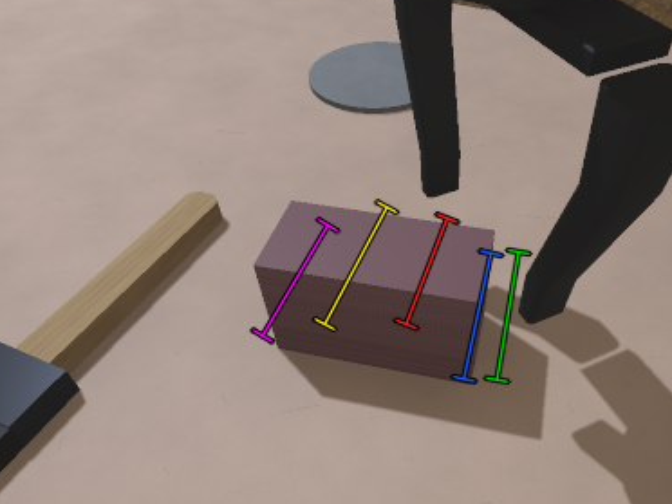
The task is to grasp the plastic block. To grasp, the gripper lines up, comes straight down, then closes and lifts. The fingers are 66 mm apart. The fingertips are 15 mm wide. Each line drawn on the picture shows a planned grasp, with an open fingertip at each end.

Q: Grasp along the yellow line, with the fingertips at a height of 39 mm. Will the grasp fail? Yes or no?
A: No
